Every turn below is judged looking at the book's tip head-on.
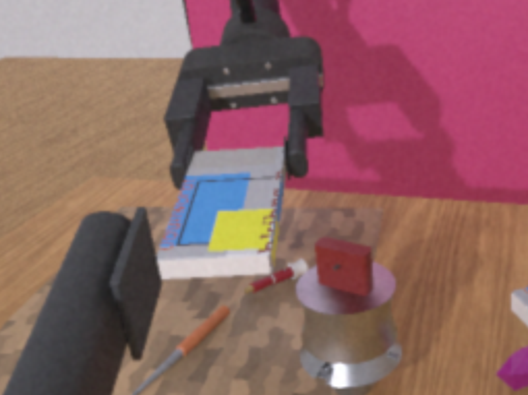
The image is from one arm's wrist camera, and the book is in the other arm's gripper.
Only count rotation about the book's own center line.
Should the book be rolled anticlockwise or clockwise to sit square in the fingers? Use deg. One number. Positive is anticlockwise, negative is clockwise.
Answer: 2.0

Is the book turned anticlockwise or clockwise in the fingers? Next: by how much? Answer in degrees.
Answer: clockwise, 2.0°
